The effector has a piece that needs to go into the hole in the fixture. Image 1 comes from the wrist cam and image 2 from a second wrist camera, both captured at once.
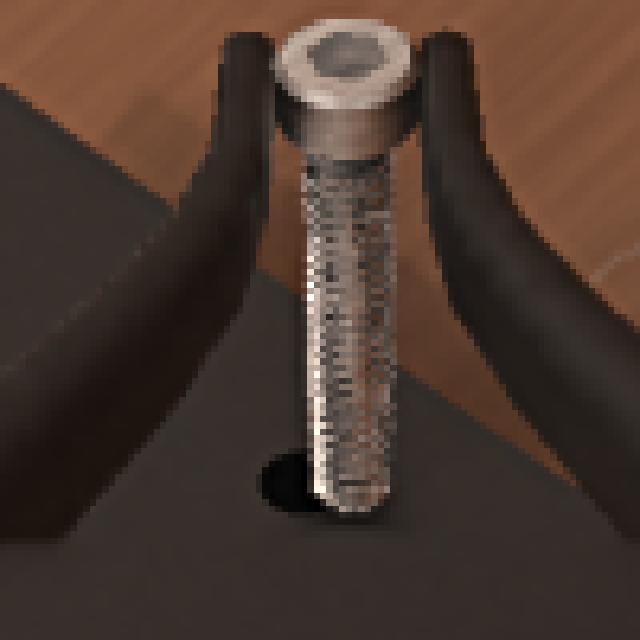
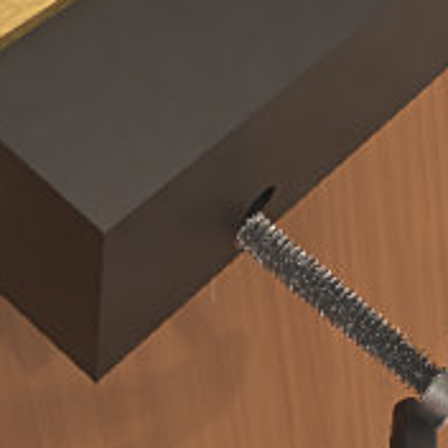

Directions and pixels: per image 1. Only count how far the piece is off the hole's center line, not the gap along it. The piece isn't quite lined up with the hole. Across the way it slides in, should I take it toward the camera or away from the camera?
away

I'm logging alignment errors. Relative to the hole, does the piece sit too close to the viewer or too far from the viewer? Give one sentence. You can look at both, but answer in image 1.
It sits too close to the viewer.

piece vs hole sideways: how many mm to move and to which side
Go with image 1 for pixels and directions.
4 mm, left
